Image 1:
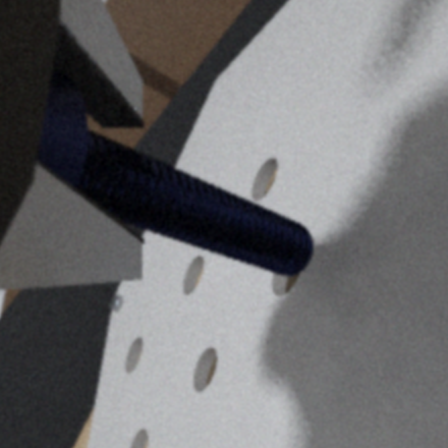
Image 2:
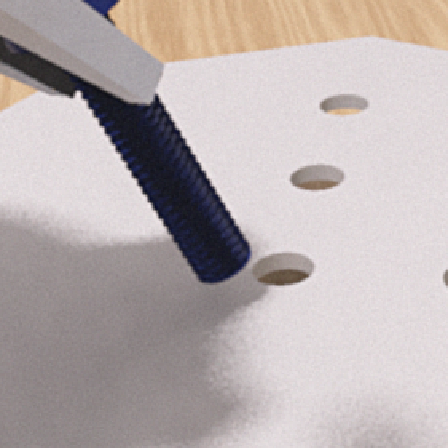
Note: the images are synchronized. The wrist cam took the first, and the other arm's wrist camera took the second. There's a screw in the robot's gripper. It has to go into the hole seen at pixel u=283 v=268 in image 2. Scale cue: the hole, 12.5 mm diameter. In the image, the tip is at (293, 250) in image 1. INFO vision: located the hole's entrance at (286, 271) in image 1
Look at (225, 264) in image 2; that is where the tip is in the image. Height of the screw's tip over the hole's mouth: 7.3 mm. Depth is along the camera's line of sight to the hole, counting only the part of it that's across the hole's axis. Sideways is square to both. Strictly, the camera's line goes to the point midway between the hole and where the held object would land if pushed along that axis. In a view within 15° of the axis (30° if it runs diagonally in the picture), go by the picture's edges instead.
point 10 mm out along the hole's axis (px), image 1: (250, 254)
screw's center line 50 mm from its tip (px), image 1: (79, 167)
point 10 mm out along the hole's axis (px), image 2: (279, 225)
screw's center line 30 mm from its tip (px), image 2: (147, 139)
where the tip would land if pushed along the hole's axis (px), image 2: (229, 296)
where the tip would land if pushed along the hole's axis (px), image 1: (320, 264)
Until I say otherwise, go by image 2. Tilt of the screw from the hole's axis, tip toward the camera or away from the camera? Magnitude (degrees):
away, 1 degree
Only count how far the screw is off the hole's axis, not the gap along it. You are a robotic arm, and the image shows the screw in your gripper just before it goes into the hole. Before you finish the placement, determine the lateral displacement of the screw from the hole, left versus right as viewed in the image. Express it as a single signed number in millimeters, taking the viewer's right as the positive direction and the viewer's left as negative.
-11.0 mm
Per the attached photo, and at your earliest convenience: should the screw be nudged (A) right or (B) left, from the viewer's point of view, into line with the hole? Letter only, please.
A
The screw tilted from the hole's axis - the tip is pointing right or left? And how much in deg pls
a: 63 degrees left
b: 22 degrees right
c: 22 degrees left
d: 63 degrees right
b
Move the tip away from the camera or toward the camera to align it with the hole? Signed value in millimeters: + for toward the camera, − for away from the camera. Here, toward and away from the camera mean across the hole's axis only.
-8.0
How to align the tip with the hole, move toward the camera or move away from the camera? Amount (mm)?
away, 8.0 mm
